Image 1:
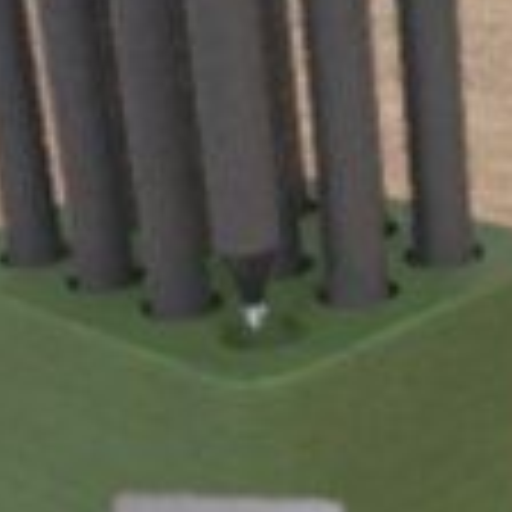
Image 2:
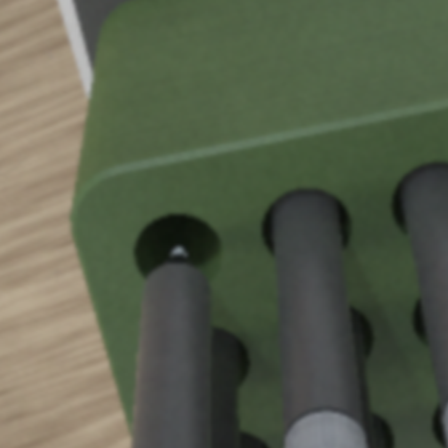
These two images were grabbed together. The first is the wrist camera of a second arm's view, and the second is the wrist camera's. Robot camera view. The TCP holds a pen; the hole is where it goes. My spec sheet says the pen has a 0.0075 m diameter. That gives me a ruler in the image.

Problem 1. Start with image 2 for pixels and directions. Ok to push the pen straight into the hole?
Not yet. Shift the pen 1.0 mm away from the viewer. Then push it straight in.
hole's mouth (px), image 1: (264, 333)
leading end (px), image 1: (255, 325)
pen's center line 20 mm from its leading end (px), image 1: (237, 158)
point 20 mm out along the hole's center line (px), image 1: (246, 167)
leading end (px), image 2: (179, 251)
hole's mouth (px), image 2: (178, 253)
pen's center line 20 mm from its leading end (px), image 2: (175, 340)
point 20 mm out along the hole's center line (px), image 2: (174, 341)
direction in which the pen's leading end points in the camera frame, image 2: [0.00, -0.54, 0.84]
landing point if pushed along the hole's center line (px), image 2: (179, 246)
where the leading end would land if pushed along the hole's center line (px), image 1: (257, 335)
